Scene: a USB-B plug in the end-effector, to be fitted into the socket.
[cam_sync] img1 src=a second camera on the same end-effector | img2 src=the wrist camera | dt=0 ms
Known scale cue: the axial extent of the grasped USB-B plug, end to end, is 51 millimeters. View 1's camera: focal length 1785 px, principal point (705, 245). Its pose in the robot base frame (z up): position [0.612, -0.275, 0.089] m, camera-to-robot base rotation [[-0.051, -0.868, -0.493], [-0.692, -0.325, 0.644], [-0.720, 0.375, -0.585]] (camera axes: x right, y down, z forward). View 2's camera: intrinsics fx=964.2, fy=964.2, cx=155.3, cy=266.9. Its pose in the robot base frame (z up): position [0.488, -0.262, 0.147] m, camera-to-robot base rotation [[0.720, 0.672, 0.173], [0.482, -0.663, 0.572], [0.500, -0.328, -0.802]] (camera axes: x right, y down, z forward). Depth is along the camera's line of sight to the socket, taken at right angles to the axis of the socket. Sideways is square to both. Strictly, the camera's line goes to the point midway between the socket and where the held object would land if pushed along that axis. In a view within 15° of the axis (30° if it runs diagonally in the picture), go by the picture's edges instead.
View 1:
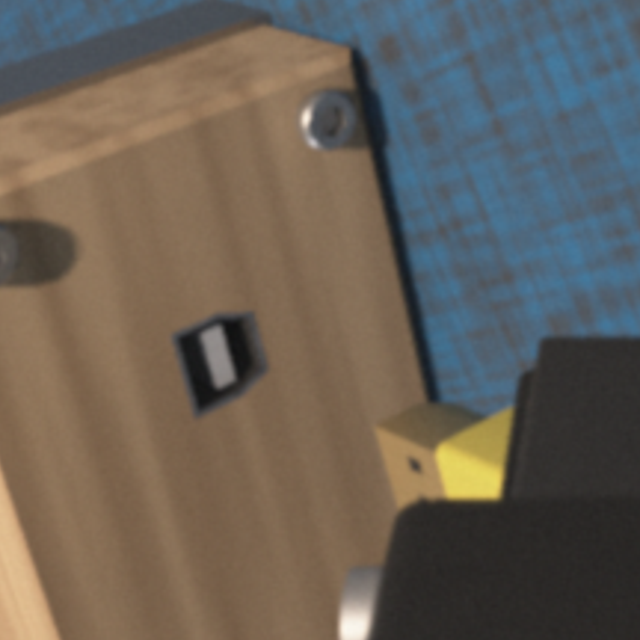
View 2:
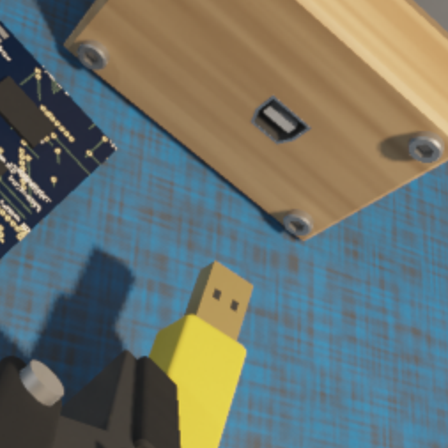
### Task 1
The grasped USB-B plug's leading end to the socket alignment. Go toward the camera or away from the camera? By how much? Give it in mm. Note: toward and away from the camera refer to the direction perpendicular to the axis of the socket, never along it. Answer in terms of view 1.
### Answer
away, 3.0 mm
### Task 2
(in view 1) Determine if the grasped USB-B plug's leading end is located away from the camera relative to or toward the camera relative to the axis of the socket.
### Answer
toward
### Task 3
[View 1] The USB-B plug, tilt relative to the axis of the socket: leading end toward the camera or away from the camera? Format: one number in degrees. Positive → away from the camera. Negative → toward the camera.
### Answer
6
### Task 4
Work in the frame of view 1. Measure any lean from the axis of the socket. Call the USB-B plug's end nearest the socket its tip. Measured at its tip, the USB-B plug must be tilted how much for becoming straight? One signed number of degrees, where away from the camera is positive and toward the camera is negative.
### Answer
-6°
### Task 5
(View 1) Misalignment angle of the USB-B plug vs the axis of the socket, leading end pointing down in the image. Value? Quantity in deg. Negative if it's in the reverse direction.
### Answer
2
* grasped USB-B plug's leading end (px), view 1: (421, 448)
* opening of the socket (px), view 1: (222, 358)
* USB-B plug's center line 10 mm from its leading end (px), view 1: (486, 477)
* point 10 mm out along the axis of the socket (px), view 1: (273, 386)
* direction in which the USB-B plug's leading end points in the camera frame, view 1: [-0.64, -0.15, 0.75]
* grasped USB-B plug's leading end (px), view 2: (222, 279)
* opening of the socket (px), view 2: (277, 122)
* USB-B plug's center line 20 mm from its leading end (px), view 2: (188, 382)
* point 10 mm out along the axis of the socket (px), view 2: (260, 158)
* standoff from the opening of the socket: 37.3 mm
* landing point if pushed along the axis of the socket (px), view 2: (293, 130)
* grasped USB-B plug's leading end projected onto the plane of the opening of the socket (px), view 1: (205, 335)
